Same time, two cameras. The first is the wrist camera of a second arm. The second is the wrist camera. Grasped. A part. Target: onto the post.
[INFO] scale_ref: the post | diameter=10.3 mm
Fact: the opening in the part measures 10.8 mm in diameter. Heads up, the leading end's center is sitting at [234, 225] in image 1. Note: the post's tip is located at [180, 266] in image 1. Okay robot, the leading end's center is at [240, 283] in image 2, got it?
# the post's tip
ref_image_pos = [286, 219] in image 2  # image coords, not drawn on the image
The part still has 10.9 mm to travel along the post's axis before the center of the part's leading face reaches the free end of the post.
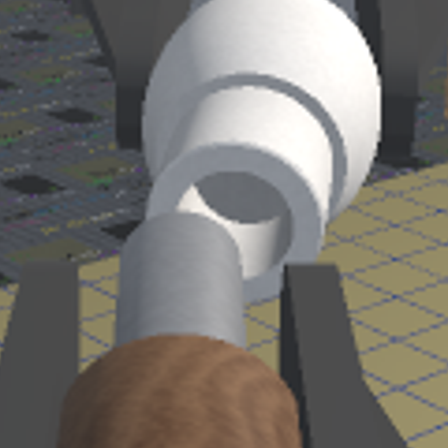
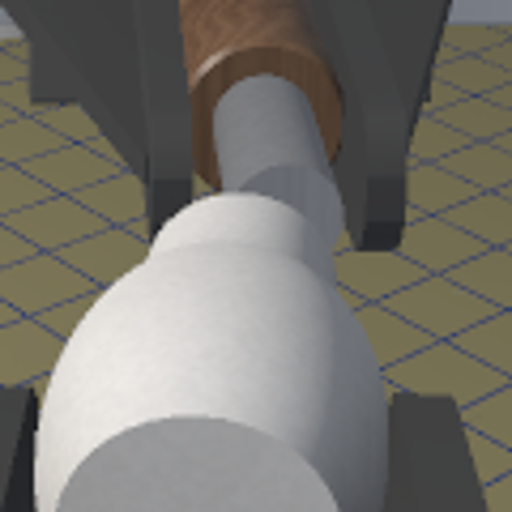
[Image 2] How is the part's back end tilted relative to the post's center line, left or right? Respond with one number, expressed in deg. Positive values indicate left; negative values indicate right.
8

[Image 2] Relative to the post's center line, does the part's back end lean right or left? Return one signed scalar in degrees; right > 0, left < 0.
-8

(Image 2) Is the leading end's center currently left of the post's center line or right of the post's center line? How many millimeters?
5.0 mm left

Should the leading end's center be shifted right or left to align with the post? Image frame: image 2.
Right

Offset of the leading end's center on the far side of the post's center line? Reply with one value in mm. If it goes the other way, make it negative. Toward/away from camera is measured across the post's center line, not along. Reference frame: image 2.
0.3
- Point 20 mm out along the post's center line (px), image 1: [181, 169]
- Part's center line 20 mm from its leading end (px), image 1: [255, 141]
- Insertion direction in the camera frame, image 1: [0.00, 0.47, -0.88]
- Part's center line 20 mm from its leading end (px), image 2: [223, 390]
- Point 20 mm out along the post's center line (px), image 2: [309, 311]
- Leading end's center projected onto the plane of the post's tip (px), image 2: [232, 234]
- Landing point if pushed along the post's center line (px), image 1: [237, 282]

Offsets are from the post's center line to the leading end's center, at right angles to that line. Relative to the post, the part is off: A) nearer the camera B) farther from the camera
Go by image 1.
B

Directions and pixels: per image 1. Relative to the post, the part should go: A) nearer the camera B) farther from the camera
A
